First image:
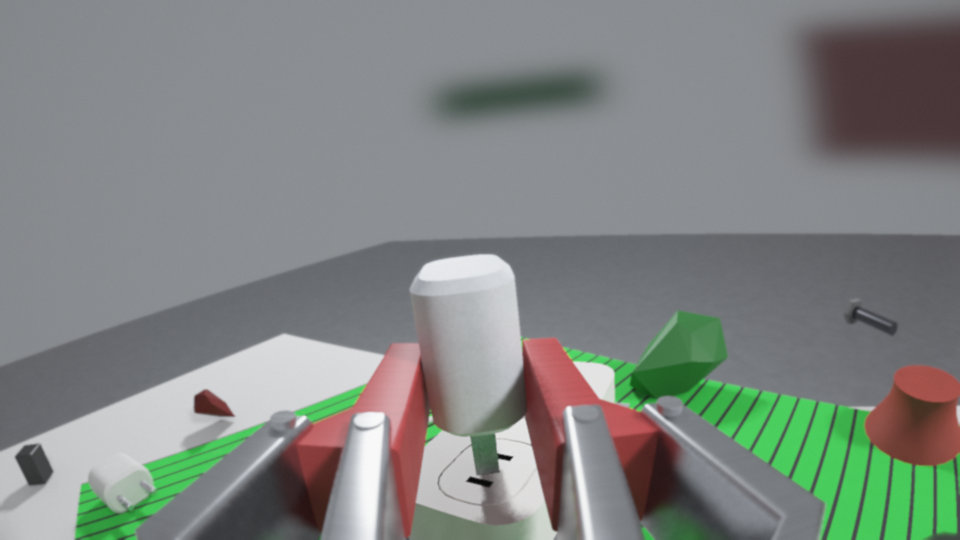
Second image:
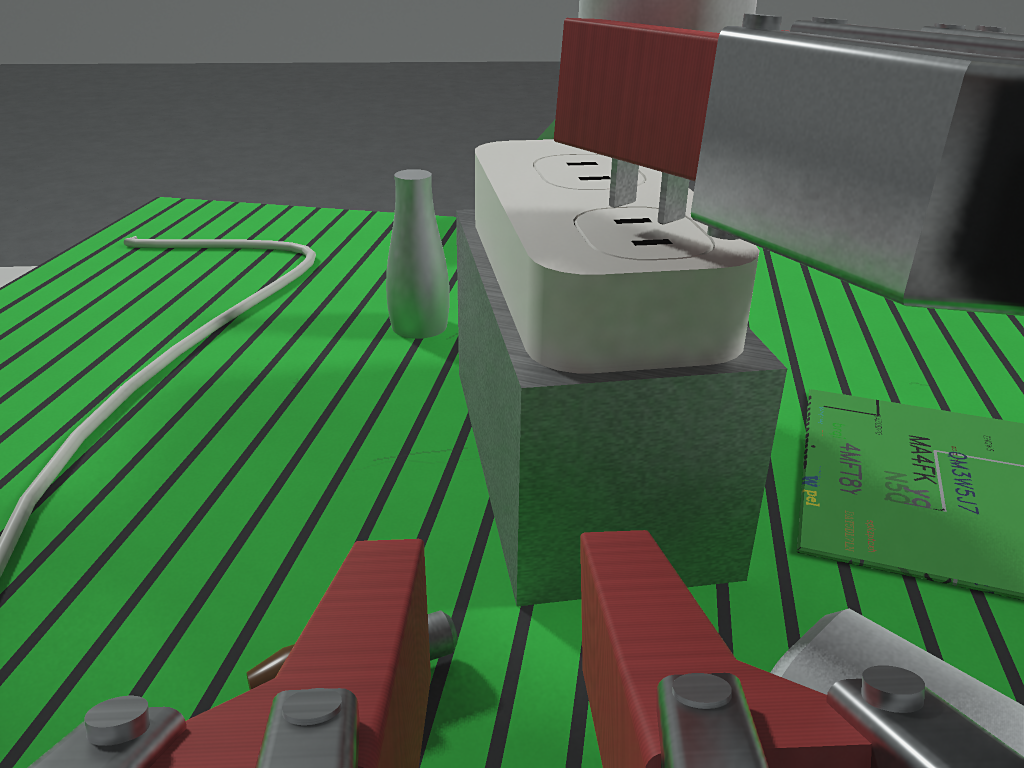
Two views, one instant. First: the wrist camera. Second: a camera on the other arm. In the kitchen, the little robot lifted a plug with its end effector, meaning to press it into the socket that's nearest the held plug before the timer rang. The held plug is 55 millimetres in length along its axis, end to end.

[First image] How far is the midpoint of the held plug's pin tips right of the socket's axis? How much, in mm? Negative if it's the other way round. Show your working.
Leading end at (487, 459), socket at (490, 468)
Gap along the axis ≈ 4.1 mm
Pushed straight in, it lands at (488, 471)
Its miss has a component of 1.9 px left
Scale that way ≈ 3.56 px/mm
Offset = 1.9 / 3.56 = 0.5 mm
Answer: -0.5

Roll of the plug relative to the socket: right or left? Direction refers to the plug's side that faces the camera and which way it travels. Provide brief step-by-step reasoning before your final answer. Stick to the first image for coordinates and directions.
Across its leading end, its midline runs from (475, 461) to (498, 458)
Matched to the socket, that would run from (477, 457) to (497, 461)
So it's rolled about 31° right
Answer: right

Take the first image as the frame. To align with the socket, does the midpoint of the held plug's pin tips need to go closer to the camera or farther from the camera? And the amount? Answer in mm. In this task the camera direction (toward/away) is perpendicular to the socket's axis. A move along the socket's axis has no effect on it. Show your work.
The first image: leading end at (487, 459), socket at (490, 468)
The second image: leading end at (646, 212), socket at (642, 231)
Let g be the gap along the axis, d the offset away from the first image's camera, and s the offset to the right in the first image
s ≈ -0.5 mm
In the first image it looks 2.7 mm out along the axis: 0.8 g + 0.61 d = 2.7
In the second image it looks 0.5 mm across the axis (right is positive): -0.78 d + 0.62 s = 0.5
Solving: g = 4.2 mm, d = -1.0 mm
Answer: farther, 1.0 mm
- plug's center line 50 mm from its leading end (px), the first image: (463, 286)
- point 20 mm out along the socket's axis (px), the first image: (482, 409)
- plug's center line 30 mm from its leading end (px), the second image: (661, 49)
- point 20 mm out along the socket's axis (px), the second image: (651, 128)
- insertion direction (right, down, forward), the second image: [-0.01, 0.87, 0.49]
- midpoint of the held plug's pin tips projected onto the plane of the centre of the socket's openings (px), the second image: (644, 233)
